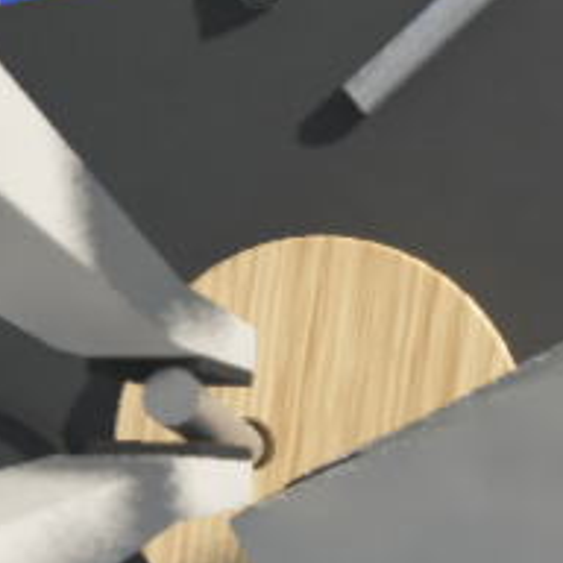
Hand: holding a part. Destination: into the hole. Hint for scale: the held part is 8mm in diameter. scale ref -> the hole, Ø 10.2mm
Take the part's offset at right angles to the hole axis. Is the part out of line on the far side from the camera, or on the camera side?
On the camera side, 4.9 mm.
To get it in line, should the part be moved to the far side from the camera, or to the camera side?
To the far side from the camera, 4.9 mm.
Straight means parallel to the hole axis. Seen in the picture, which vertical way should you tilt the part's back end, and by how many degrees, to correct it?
Down, 9.1°
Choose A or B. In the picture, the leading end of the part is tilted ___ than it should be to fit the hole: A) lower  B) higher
A
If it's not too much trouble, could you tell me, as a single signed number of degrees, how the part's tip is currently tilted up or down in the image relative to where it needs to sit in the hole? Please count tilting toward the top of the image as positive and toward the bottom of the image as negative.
-9.1°
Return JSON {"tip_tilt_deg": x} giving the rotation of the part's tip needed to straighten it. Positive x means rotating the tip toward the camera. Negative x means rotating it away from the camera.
{"tip_tilt_deg": 4.4}
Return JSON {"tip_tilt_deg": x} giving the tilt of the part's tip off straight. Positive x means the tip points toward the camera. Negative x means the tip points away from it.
{"tip_tilt_deg": -4.4}
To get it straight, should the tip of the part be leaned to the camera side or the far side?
Lean it 4.4° to the camera side.
